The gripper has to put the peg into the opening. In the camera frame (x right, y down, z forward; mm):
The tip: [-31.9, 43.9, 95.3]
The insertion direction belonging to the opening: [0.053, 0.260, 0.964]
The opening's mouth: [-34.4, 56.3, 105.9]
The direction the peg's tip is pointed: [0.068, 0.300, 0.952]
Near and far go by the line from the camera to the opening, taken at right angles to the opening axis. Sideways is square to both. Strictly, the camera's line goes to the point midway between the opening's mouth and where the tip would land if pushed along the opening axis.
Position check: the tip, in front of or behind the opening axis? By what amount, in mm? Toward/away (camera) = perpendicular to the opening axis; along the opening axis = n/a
In front, 7.4 mm
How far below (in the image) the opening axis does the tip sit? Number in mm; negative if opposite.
-6.4
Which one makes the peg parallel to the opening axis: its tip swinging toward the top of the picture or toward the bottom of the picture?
Up
